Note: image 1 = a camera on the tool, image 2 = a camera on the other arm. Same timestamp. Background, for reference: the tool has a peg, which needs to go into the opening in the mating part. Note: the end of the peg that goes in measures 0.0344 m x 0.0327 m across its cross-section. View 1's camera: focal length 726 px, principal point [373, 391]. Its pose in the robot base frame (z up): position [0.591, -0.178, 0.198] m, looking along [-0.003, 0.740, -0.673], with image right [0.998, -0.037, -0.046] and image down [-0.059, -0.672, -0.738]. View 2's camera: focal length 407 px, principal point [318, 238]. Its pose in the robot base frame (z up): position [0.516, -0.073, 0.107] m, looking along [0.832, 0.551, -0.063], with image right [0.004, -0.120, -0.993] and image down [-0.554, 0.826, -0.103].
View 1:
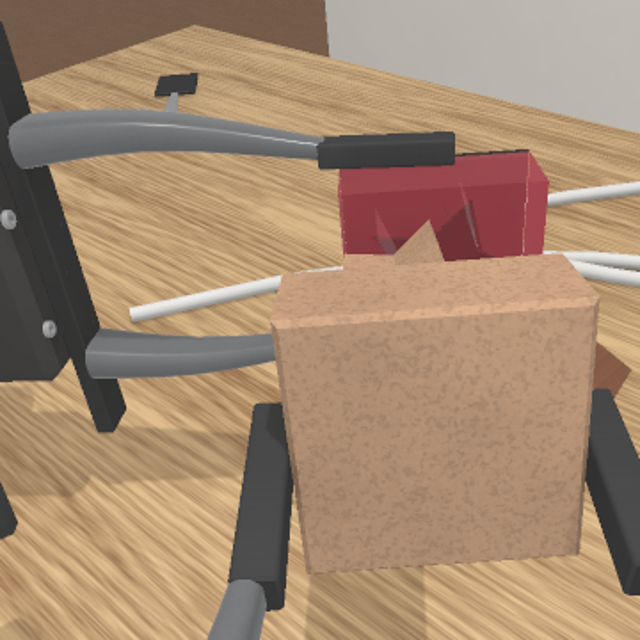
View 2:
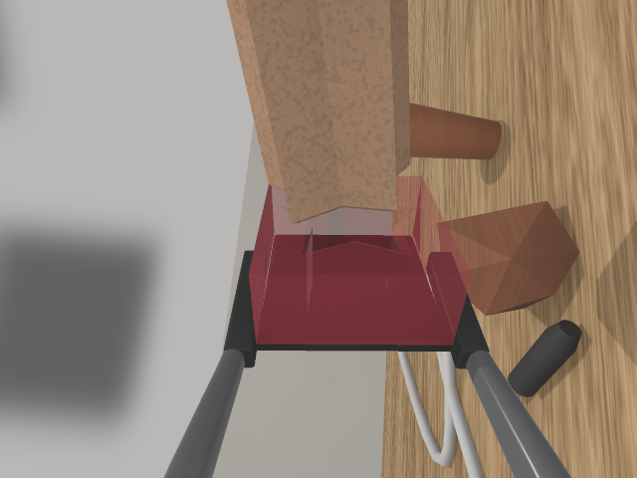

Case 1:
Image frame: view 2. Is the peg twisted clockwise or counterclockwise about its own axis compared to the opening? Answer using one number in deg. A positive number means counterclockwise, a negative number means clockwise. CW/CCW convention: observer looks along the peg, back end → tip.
0
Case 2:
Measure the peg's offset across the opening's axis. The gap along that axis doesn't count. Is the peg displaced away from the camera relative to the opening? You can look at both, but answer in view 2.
No
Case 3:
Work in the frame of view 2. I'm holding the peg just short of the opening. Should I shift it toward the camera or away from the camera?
I should shift it away from the camera.
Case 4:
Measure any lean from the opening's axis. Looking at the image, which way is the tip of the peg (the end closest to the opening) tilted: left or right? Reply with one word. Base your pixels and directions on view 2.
right
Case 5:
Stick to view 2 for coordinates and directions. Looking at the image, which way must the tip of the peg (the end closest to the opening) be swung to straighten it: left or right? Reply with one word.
left
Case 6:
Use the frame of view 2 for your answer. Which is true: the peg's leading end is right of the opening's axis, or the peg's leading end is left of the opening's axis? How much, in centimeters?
left, 0.33 cm
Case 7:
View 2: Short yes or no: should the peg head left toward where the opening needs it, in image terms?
No
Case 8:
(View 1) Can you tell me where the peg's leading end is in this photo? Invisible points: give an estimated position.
[408, 291]
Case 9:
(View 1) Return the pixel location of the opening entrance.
[443, 279]
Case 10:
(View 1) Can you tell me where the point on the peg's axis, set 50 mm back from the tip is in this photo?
[426, 384]
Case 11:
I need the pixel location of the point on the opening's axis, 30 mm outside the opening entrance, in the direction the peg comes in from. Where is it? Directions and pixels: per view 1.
[458, 340]
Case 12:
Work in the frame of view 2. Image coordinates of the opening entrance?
[352, 215]
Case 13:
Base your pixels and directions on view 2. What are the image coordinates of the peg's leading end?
[340, 188]
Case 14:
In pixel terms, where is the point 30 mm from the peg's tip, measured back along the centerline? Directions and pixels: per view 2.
[323, 47]
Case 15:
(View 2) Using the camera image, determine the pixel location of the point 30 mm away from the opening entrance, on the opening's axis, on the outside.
[359, 101]
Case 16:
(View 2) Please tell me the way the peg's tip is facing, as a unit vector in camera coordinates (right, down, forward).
[0.14, 0.82, 0.55]
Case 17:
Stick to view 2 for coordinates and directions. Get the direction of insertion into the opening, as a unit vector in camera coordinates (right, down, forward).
[-0.01, 0.83, 0.55]
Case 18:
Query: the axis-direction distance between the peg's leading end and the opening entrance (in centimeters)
1.30 cm
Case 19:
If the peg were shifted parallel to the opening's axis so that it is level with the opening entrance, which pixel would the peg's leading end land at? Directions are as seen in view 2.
[338, 235]
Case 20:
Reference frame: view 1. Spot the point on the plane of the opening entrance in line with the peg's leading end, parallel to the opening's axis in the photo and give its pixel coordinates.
[404, 266]
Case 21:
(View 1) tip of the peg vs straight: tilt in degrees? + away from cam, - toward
+8°
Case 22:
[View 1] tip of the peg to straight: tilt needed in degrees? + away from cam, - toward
-8°
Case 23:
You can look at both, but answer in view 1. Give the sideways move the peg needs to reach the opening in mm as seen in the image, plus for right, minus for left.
+9.2 mm
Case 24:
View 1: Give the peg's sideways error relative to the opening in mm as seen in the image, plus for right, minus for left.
-9.2 mm
